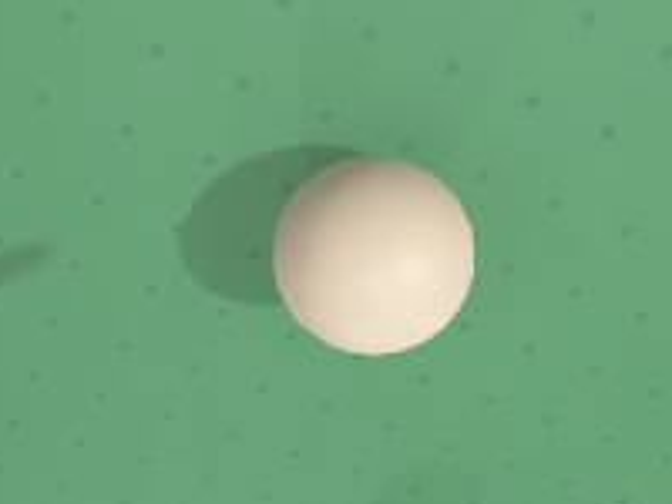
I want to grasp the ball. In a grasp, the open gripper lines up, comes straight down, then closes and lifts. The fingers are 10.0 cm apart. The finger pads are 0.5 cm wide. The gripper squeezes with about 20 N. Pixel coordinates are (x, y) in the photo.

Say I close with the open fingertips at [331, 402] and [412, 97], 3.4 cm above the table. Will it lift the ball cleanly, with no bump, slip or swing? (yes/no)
yes
